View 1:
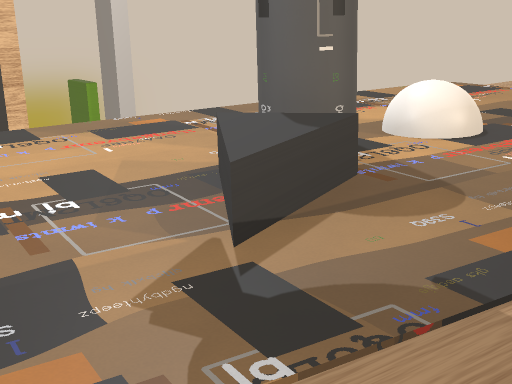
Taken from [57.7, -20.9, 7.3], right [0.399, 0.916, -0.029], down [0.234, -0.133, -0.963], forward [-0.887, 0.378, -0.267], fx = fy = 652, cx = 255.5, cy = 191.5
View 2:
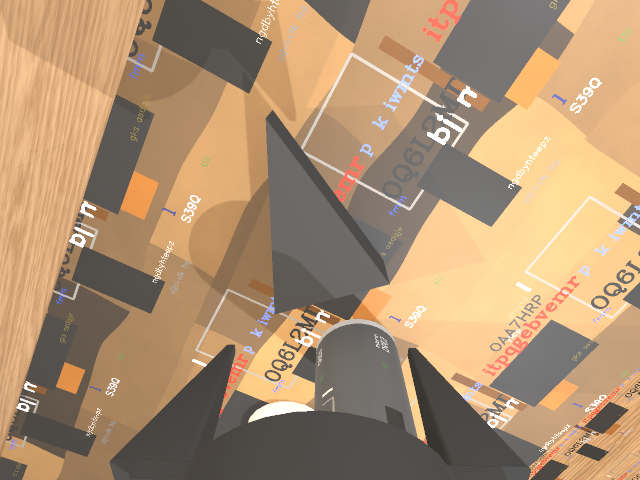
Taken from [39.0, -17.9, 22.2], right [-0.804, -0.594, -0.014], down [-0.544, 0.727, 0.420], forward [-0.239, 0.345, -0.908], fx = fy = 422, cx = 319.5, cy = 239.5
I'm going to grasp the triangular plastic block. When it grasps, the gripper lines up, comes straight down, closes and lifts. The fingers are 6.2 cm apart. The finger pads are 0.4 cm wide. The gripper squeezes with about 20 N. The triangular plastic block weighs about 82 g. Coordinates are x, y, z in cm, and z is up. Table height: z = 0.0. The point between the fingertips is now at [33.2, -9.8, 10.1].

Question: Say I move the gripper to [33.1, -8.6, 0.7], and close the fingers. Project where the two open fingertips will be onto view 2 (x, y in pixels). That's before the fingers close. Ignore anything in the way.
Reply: [257, 254] and [366, 255]

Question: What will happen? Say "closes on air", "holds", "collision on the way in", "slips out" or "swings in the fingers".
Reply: collision on the way in

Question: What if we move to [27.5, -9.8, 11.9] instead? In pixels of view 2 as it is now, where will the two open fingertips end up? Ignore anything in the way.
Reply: [362, 458] and [538, 462]

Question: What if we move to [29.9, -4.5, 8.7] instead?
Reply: [241, 438] and [379, 440]

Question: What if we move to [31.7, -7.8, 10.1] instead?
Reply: [239, 399] and [401, 403]

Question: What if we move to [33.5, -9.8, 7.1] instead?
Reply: [242, 297] and [389, 299]

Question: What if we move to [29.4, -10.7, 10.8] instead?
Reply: [334, 395] and [506, 398]

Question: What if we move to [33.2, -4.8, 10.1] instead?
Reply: [169, 427] and [324, 430]

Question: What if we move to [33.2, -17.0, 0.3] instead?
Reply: [345, 134] and [466, 136]

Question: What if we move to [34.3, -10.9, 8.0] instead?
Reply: [235, 281] and [394, 284]
